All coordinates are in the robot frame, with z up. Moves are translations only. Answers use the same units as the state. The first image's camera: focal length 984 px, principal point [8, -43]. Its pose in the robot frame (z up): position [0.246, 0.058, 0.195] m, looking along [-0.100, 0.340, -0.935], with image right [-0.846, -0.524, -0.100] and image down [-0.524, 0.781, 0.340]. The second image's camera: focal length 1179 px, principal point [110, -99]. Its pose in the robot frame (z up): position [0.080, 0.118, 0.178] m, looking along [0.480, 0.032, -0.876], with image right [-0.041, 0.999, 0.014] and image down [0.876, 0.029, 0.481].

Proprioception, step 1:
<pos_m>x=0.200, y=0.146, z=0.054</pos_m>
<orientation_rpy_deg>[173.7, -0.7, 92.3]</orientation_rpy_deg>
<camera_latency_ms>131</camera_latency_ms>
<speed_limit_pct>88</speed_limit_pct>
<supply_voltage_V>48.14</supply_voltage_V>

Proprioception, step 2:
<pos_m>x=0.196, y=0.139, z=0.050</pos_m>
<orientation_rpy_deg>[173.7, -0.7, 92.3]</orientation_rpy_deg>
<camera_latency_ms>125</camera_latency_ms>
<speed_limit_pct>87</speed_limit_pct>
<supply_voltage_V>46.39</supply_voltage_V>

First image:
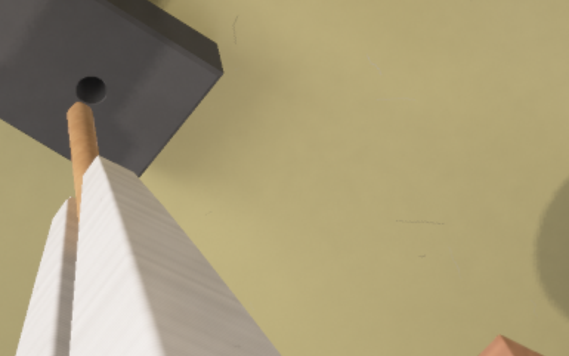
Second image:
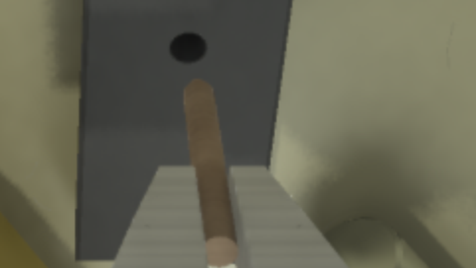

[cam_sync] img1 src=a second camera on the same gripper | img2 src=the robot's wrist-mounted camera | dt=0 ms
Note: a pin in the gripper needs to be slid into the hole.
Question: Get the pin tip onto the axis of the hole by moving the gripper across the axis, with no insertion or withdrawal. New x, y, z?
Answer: x=0.194, y=0.138, z=0.050

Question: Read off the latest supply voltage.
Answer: 46.39 V

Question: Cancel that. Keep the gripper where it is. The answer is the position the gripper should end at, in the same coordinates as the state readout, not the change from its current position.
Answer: x=0.196, y=0.139, z=0.050
